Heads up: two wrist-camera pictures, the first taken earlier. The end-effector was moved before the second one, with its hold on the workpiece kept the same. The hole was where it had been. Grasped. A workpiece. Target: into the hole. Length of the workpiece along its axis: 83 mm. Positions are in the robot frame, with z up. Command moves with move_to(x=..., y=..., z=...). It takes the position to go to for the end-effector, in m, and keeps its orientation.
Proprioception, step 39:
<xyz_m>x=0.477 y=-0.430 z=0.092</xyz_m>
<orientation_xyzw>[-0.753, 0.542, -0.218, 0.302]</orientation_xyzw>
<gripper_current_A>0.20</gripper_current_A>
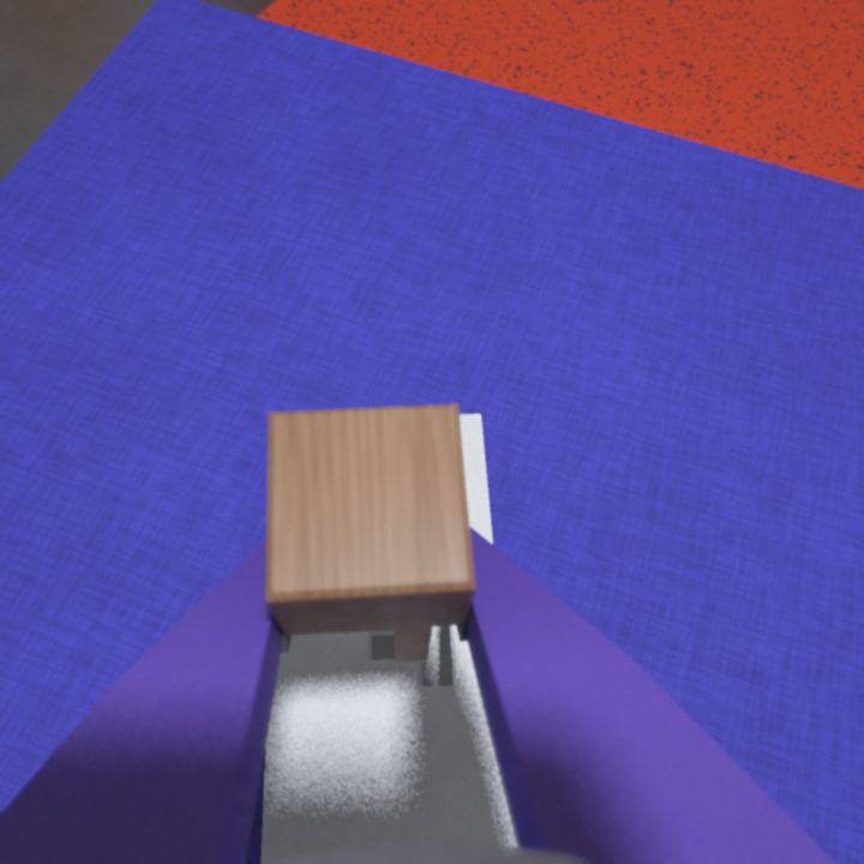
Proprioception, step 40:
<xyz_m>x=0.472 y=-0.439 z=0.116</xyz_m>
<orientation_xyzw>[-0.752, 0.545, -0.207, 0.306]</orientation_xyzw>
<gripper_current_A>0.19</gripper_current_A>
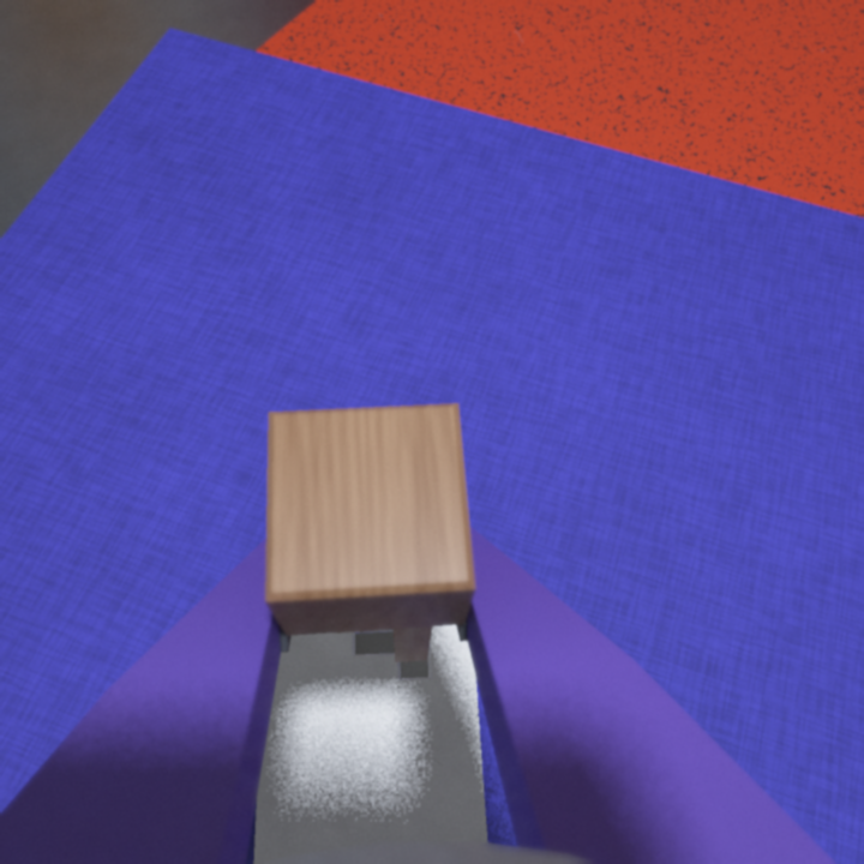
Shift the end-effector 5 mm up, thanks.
move_to(x=0.472, y=-0.439, z=0.121)

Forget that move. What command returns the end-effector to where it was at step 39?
move_to(x=0.477, y=-0.430, z=0.092)
